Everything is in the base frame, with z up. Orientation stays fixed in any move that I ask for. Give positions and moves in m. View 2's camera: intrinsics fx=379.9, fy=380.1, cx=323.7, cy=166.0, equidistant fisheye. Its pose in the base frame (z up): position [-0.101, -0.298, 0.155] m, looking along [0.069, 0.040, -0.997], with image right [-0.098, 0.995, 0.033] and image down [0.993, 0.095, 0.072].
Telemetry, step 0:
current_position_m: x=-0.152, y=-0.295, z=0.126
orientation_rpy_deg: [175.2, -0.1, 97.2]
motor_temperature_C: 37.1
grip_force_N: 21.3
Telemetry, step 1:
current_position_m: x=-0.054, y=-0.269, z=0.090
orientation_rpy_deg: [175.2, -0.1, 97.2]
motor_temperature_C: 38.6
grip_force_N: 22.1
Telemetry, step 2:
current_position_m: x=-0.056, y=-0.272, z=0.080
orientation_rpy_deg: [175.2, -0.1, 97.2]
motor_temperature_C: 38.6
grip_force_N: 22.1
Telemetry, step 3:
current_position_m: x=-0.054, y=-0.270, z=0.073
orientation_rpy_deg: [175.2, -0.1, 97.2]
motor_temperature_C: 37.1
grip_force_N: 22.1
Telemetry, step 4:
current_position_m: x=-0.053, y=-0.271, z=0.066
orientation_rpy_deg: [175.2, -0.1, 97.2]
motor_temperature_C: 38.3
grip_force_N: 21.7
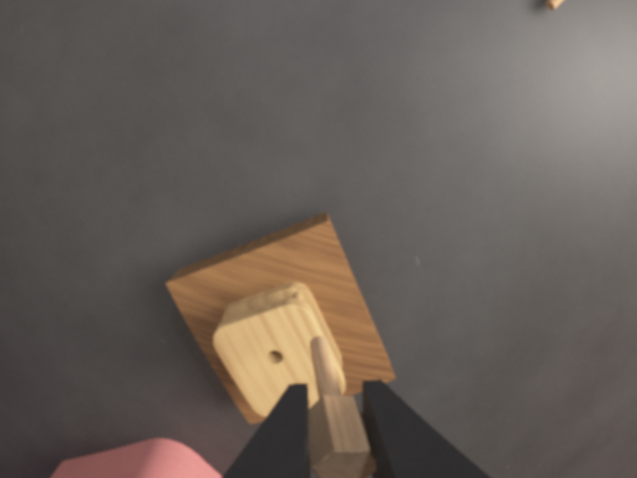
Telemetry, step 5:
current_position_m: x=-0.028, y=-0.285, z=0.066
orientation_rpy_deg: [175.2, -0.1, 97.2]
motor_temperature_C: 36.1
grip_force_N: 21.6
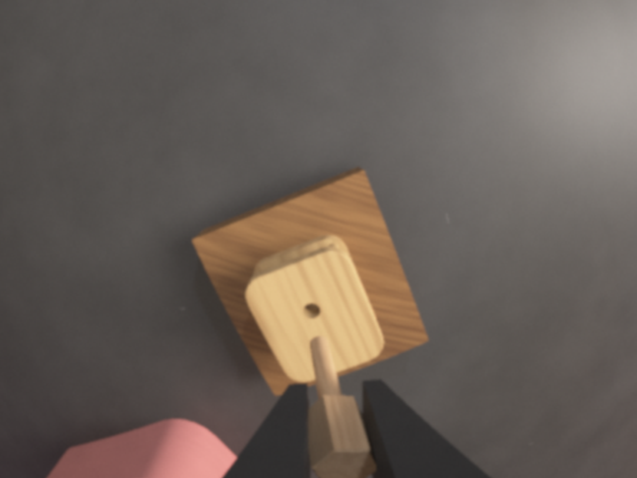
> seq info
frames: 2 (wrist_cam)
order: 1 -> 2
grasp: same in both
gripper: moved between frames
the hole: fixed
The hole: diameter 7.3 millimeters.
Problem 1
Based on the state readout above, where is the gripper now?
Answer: x=-0.028, y=-0.285, z=0.066

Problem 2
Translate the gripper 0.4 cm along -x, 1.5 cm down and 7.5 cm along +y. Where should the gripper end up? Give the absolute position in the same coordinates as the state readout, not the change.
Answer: x=-0.032, y=-0.210, z=0.051
